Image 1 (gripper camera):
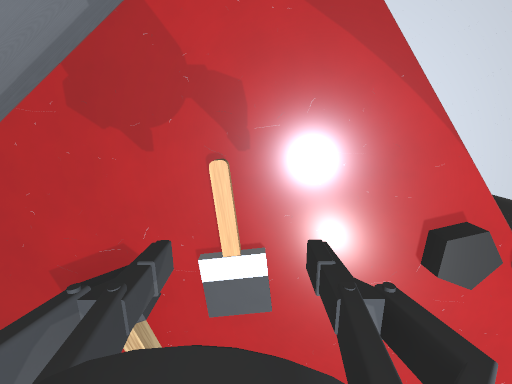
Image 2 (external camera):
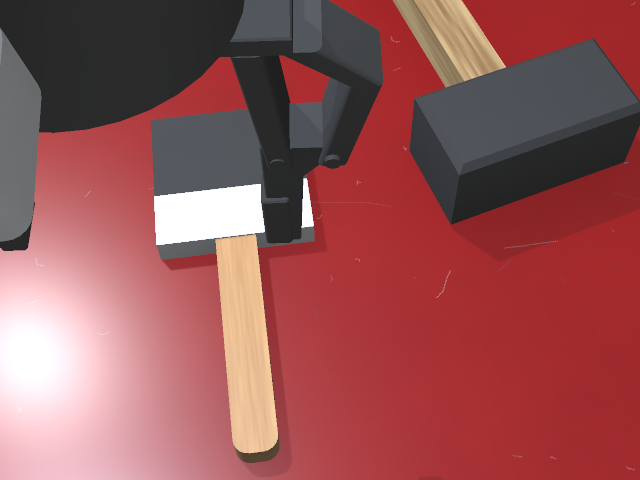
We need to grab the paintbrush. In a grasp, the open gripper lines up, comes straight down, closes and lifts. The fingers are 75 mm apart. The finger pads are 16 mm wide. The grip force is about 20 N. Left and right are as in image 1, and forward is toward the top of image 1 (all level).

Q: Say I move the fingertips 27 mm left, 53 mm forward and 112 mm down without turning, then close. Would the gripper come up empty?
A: Yes
